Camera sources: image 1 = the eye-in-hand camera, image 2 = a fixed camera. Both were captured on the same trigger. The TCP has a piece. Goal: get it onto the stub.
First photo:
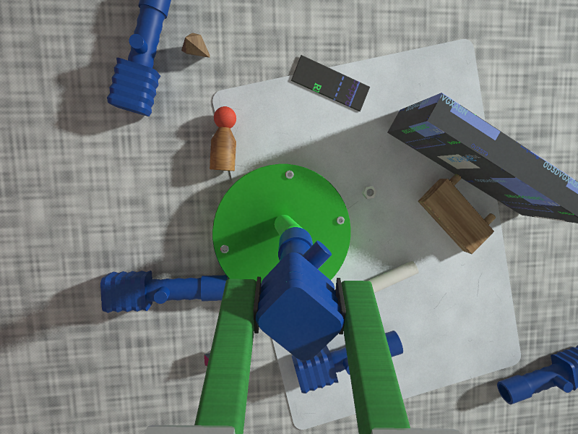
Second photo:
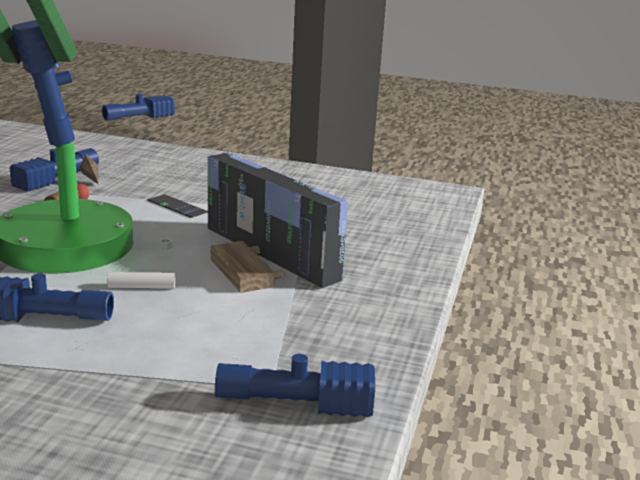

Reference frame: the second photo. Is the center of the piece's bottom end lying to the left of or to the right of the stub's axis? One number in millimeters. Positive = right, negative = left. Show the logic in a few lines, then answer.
Leading end at (62, 141), stub at (64, 142)
Gap along the axis ≈ 1.9 mm
Pushed straight on, it lands at (62, 143)
Its miss has a component of 2.1 px left
Scale that way ≈ 1.38 px/mm
Offset = 2.1 / 1.38 = 1.5 mm
=> -1.5
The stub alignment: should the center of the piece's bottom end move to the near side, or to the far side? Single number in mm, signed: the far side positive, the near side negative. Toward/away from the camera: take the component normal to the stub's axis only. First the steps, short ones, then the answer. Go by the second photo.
The second photo: leading end at (62, 141), stub at (64, 142)
The first photo: leading end at (295, 242), stub at (295, 237)
Let g be the gap along the axis, d the offset away from the second photo's camera, and s the offset to the right in the second photo
s ≈ -1.5 mm
In the second photo it looks 1.2 mm out along the axis: 0.96 g + 0.28 d = 1.2
In the first photo it looks 2.5 mm out along the axis: 0.22 g - 0.97 d + 0.08 s = 2.5
Solving: g = 1.9 mm, d = -2.3 mm
=> 2.3
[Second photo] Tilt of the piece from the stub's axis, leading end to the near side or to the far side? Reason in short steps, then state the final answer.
If it were straight, the piece would be seen about 74° from end-on
It's seen about 71° from end-on
Its rear end leans 74 - 71 = 3° to the near side, so its leading end points to the far side
=> far side
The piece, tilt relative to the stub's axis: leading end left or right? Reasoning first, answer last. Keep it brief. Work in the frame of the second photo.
Leading end at (62, 141)
50 mm back along its center line: (44, 76)
If it were straight, that would be at (57, 74)
The difference has a component of 13.4 px left
At about 1.44 px/mm, that's 13.4 / 1.44 = 9.3 mm
Its rear end leans asin(9.3 / 50) = 11° that way, so its leading end points right
=> right
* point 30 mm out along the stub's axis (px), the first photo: (303, 247)
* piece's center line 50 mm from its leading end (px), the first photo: (297, 279)
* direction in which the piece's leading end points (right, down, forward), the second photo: [0.11, 0.87, 0.48]
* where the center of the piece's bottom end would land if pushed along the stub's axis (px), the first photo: (295, 242)
